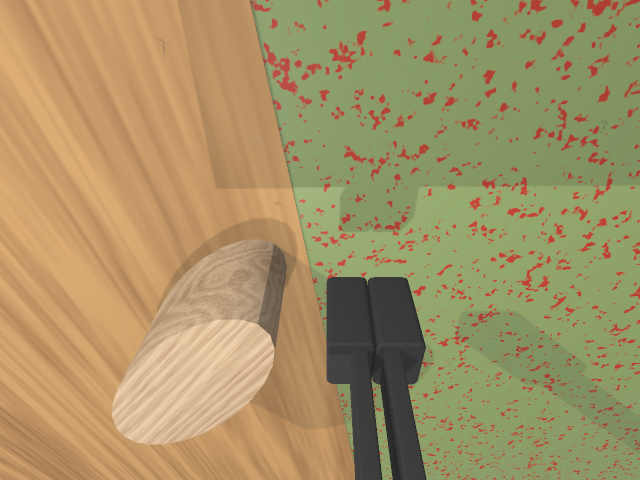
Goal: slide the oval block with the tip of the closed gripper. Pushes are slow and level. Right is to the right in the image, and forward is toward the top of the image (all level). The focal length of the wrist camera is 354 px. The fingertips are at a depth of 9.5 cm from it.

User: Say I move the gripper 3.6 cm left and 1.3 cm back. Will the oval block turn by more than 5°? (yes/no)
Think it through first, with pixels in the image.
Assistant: The push goes from (365, 296) to (238, 327).
In the image, it goes mostly left.
The center of mass is at (202, 346). Projected to the push's height, it's at (191, 377).
The push's line passes above the center of mass.
Pushing left, above the center of mass, turns it counterclockwise.
Answer: yes
